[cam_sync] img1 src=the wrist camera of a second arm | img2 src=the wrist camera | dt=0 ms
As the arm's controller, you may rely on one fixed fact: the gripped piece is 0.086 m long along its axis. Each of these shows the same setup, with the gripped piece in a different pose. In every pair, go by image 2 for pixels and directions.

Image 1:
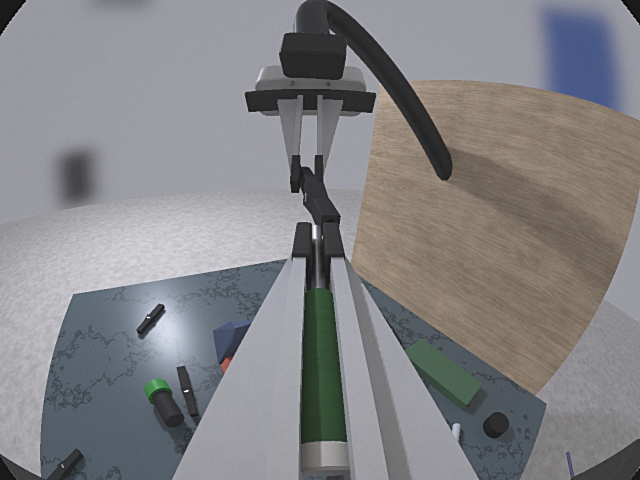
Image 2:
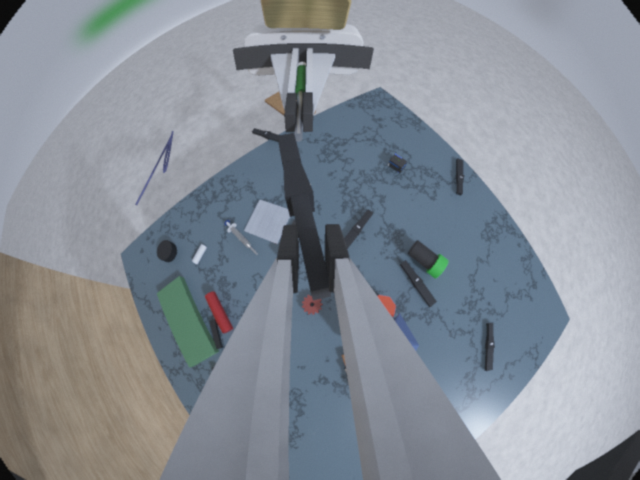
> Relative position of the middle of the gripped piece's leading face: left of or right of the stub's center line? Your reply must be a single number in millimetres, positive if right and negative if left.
-6
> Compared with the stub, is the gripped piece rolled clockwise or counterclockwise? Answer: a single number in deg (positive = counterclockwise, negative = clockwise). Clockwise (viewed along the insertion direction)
4
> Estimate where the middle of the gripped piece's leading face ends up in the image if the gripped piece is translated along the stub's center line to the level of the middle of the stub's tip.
[287, 136]

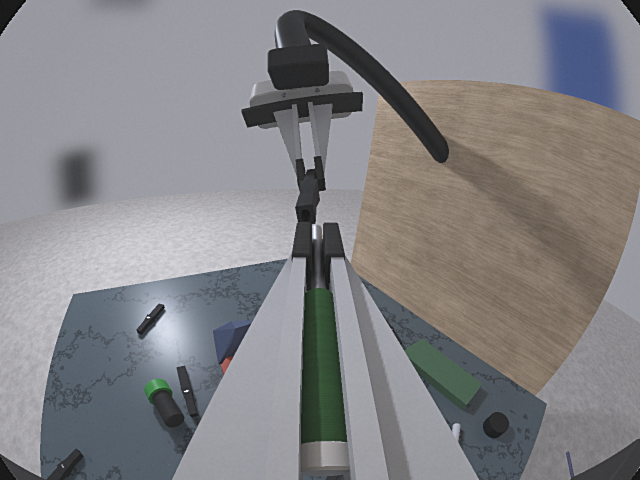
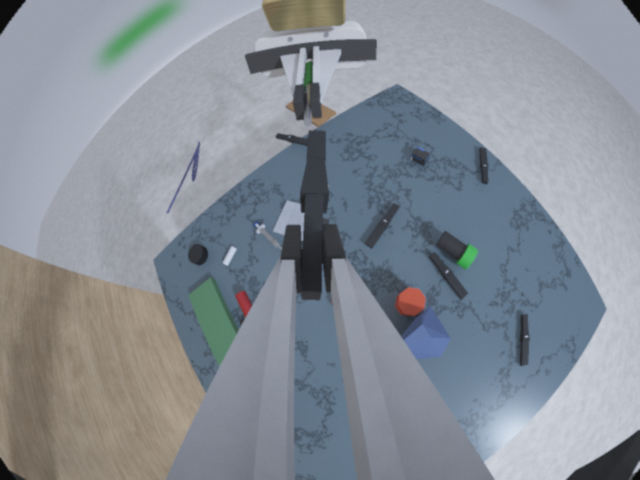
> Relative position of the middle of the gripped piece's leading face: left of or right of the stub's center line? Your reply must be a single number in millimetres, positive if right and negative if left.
6
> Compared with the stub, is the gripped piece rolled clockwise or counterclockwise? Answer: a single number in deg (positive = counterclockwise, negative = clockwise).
-9
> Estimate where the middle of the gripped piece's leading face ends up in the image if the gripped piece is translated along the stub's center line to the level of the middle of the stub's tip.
[316, 120]

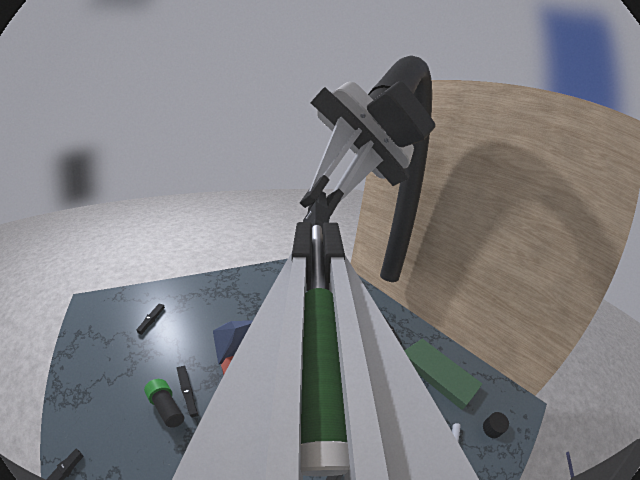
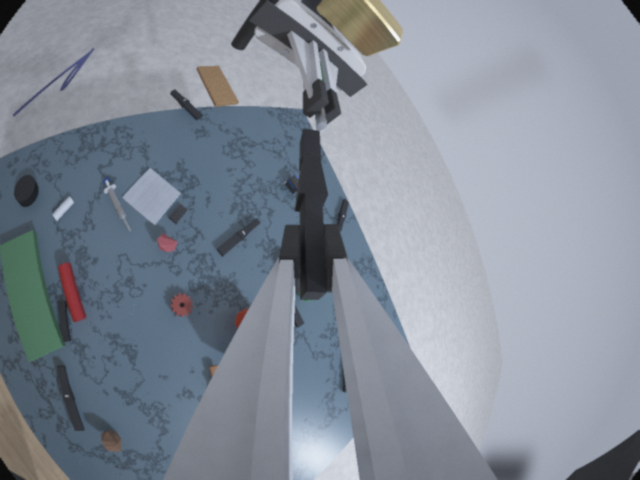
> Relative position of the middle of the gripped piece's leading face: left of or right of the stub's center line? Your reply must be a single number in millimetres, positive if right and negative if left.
-7
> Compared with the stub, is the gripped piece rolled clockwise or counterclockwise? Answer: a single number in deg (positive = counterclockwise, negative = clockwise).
32
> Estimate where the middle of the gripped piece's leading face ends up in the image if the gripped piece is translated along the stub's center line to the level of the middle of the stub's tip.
[309, 136]

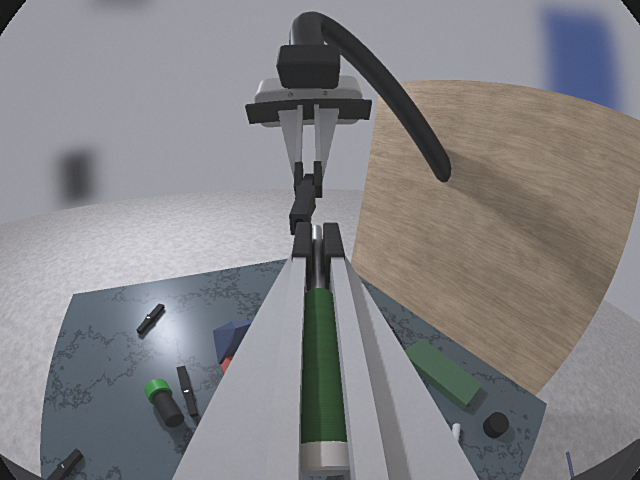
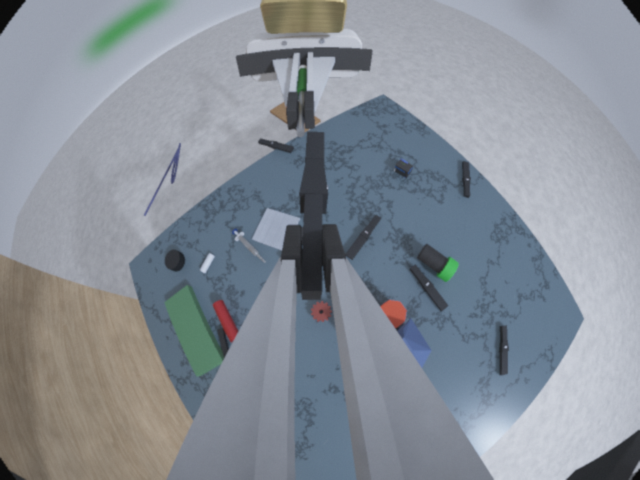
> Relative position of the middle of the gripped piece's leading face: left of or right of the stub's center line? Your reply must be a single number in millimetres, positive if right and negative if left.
8
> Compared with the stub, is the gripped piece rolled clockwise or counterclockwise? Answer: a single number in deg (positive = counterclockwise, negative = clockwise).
-3
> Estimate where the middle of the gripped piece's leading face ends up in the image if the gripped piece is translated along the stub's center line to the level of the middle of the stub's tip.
[315, 132]
